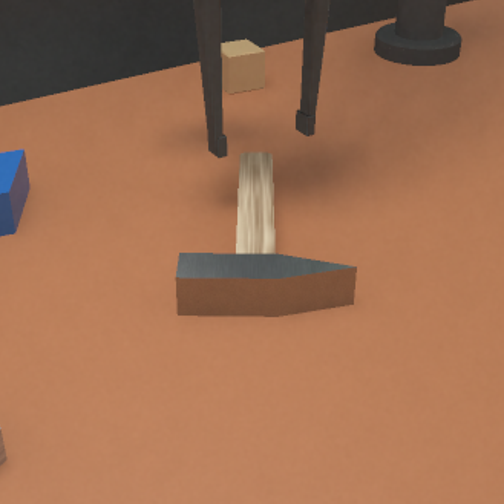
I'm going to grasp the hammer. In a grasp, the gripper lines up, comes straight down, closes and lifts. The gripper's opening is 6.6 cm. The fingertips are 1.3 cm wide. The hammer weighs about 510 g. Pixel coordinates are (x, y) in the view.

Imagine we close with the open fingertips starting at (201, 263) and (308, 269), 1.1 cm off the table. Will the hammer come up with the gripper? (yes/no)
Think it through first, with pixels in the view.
Way in: clear.
The fingers overlap it by 0.9 cm from their tips.
Width at the pads: 2.4 cm
Once gripped, the pads press on it about 5° from head-on.
Weight: about 510 g
Center of mass: (249, 277), 1.6 cm horizontally from the middle of where it's gripped
The pads can hold that.
Answer: yes
